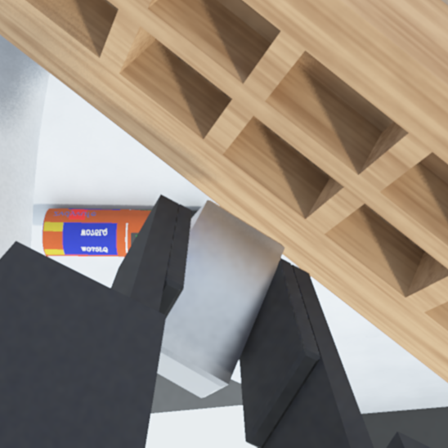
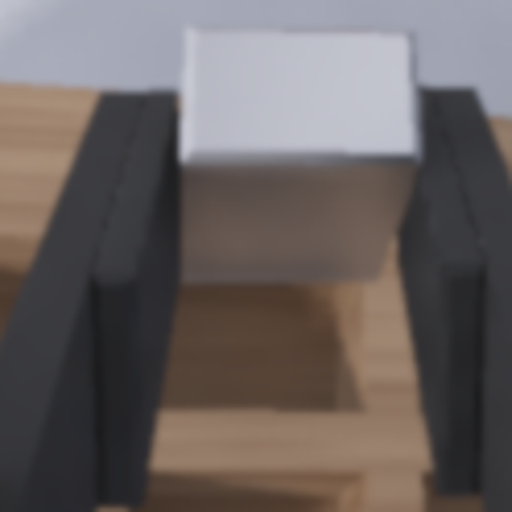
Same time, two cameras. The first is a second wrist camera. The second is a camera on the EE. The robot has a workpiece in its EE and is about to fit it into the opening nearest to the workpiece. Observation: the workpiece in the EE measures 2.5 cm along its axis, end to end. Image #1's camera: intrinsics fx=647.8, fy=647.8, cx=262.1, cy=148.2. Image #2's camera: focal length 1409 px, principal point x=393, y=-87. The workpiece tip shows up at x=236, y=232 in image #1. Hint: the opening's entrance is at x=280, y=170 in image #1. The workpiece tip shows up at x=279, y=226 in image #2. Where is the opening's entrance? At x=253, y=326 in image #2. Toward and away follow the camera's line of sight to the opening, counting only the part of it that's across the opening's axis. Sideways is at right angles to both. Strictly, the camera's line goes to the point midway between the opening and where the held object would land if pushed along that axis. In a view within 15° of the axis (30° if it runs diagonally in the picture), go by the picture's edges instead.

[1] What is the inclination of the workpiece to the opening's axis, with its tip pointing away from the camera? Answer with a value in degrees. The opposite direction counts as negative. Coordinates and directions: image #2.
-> 4
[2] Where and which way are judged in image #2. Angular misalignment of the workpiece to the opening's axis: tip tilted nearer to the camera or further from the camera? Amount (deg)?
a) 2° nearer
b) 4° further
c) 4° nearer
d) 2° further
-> b
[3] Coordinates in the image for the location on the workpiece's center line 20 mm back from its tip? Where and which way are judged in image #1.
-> x=185, y=339
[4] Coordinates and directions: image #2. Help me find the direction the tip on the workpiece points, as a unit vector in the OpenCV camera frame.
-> [-0.13, 0.53, 0.84]
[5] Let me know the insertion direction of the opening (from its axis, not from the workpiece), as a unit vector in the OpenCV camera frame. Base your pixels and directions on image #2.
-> [-0.25, 0.52, 0.82]
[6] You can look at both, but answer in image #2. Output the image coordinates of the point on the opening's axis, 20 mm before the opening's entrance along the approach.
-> x=301, y=247
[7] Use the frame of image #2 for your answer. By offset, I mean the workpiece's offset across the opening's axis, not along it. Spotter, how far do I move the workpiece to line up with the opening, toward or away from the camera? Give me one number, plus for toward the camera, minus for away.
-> +3.5 mm
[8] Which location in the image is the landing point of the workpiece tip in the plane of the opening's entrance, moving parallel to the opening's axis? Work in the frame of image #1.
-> x=271, y=181
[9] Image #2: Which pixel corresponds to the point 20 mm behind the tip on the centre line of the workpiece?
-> x=297, y=121
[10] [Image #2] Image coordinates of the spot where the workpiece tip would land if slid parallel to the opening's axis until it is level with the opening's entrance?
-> x=251, y=277
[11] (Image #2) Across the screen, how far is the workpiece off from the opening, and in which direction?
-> 2.2 mm to the left
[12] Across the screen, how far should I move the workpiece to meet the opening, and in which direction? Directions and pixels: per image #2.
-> 2.2 mm to the right
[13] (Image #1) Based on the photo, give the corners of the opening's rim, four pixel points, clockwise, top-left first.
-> x=253, y=115, x=344, y=187, x=305, y=219, x=222, y=154
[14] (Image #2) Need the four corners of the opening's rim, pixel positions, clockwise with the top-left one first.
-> x=142, y=241, x=362, y=251, x=367, y=413, x=132, y=409
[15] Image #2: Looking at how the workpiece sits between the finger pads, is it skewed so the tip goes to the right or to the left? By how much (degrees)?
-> left, 4°
